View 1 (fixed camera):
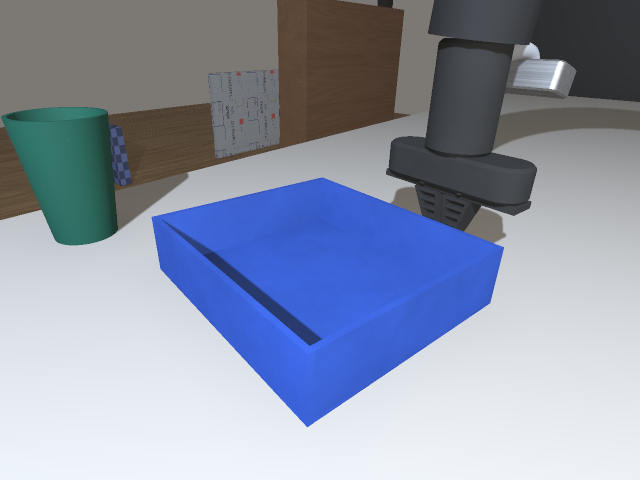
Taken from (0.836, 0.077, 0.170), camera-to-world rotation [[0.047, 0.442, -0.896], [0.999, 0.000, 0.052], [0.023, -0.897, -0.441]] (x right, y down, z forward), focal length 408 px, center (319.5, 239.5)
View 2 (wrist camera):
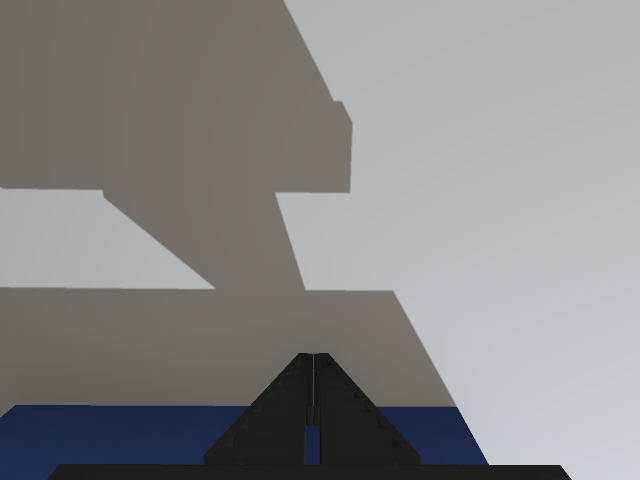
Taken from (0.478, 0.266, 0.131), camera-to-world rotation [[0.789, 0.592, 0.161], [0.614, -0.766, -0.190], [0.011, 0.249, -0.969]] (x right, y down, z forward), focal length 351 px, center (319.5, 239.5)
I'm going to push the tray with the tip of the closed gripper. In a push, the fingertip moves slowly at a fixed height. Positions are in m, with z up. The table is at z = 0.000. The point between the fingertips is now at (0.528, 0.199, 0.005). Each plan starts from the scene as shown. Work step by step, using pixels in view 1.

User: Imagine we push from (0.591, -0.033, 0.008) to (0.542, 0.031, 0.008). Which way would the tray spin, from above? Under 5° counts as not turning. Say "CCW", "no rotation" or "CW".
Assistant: Center of mass: (317, 269)
Path: (139, 294) to (241, 260)
Looking along the push, its line passes 0.058 m left of the center of mass.
Pushing on the left turns it clockwise.
Answer: CW

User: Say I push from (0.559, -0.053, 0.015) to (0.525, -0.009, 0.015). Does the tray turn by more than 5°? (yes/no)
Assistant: Center of mass: (317, 269)
Path: (125, 263) to (196, 242)
Looking along the push, its line passes 0.095 m left of the center of mass.
Pushing on the left turns it clockwise.
Answer: yes
